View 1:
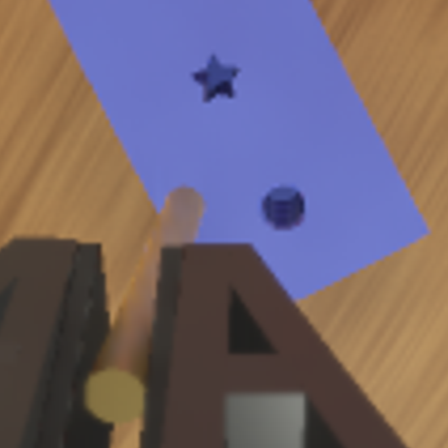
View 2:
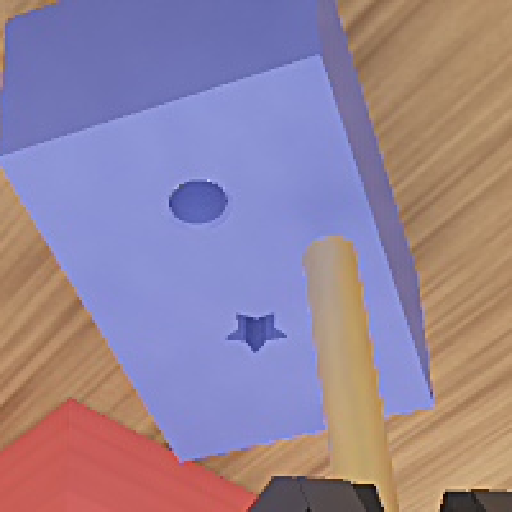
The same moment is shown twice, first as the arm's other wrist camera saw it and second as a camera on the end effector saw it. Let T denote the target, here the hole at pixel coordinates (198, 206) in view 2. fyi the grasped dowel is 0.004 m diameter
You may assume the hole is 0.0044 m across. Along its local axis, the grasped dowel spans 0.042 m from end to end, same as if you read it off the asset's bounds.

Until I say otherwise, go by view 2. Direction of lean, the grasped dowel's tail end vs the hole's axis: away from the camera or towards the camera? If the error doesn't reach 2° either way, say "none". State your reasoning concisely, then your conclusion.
If it were straight, the grasped dowel would be seen about 47° from end-on
It's seen about 43° from end-on
Its tail end leans 47 - 43 = 4° towards the camera, so its tip points away from the camera
Final answer: towards
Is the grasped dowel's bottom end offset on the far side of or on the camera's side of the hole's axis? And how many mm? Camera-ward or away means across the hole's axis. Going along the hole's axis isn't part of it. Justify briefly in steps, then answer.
View 2: tip at x=328, y=255, hole at x=198, y=206
View 1: tip at x=184, y=205, hole at x=283, y=207
Let g be the gap along the axis, d the offset away from view 2's camera, and s the offset to the right in view 2
s ≈ 9.5 mm
In view 2 it looks 4.0 mm out along the axis: 0.7 g + 0.72 d - 0.04 s = 4.0
In view 1 it looks -0.8 mm out along the axis: 0.24 g - 0.96 d + 0.15 s = -0.8
Solving: g = 3.1 mm, d = 3.1 mm
Final answer: far side, 3.1 mm
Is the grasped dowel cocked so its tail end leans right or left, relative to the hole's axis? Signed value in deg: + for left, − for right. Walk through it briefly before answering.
Tip at x=328, y=255
20 mm back along its center line: x=360, y=461
If it were straight, that would be at x=346, y=472
The difference has a component of 13.5 px right
At about 14.97 px/mm, that's 13.5 / 14.97 = 0.9 mm
Its tail end leans asin(0.9 / 20) = 3° that way, so its tip points left
Final answer: -3
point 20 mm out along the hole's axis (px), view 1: x=287, y=261
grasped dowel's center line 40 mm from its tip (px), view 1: x=121, y=380
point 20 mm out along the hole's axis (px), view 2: x=202, y=417
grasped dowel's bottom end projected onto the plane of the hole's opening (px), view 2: x=326, y=224
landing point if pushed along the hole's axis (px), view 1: x=187, y=197
